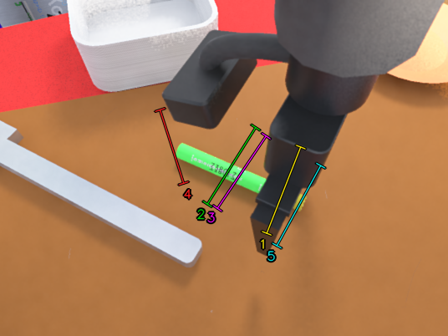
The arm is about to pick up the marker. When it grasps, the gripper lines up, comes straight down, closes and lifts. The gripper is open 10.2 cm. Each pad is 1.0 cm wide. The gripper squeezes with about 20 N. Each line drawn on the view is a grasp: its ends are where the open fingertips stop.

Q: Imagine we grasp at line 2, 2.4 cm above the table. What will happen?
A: The fingers miss it, and close on air.
